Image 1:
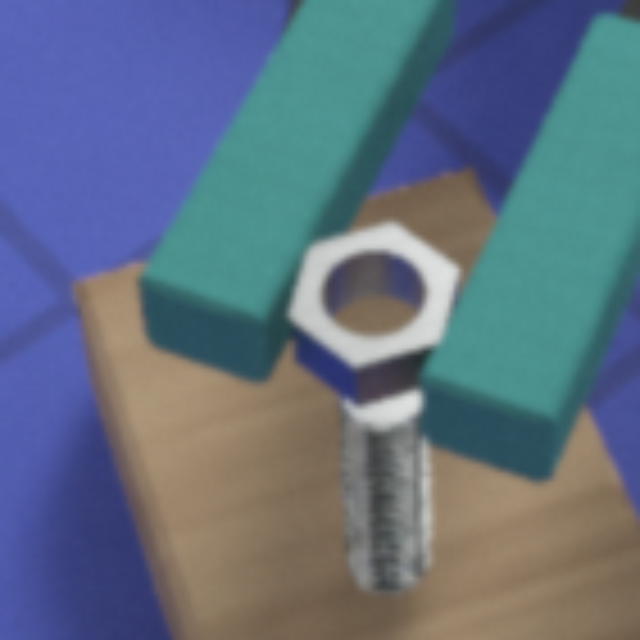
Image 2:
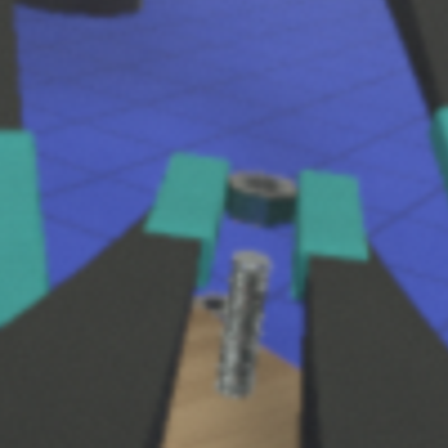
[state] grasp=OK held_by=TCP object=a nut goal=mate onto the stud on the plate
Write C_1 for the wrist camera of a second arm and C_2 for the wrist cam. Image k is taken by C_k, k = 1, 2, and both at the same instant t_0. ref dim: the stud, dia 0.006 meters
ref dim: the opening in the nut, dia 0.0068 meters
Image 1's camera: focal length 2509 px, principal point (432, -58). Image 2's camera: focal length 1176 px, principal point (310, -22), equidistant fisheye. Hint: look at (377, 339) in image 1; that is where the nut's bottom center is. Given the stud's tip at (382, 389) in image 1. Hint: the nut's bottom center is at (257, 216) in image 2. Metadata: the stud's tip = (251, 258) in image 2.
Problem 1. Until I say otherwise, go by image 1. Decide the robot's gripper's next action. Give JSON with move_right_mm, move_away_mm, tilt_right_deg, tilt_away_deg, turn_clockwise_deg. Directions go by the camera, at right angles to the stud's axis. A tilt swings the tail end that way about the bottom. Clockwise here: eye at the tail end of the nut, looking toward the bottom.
{"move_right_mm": 0.3, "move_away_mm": 0.5, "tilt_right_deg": 1, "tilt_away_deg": 0, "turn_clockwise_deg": 0}
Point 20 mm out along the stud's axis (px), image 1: (378, 205)
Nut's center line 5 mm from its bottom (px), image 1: (374, 293)
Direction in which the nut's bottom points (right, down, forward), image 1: [0.02, 0.69, 0.72]
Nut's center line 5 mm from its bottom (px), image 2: (262, 184)
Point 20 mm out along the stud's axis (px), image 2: (269, 129)
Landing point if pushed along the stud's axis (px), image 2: (252, 256)
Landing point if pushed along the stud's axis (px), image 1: (378, 395)
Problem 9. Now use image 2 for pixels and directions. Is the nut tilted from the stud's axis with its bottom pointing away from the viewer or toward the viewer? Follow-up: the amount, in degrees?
0 degrees
